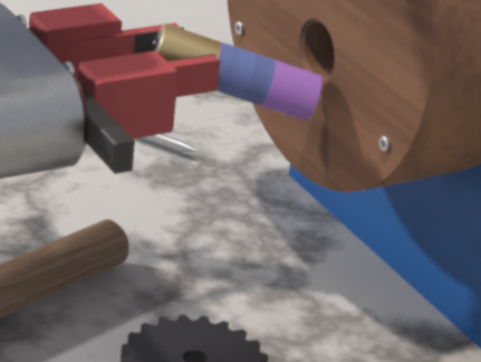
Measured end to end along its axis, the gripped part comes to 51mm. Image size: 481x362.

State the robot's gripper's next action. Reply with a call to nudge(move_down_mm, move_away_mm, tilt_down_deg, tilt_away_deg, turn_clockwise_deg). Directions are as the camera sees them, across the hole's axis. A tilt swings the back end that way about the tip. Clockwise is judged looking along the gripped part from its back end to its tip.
nudge(-14.0, 3.5, 28, -18, 0)

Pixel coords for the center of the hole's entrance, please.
[316, 50]

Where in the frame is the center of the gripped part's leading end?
[313, 98]

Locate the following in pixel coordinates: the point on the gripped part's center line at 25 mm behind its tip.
[235, 72]

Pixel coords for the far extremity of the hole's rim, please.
[301, 53]

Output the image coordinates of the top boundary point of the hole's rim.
[311, 22]

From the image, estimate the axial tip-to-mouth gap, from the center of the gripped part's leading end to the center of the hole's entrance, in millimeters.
5.7

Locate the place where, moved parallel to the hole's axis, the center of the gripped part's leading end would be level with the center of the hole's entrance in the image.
[330, 95]

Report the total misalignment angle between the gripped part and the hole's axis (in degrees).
32
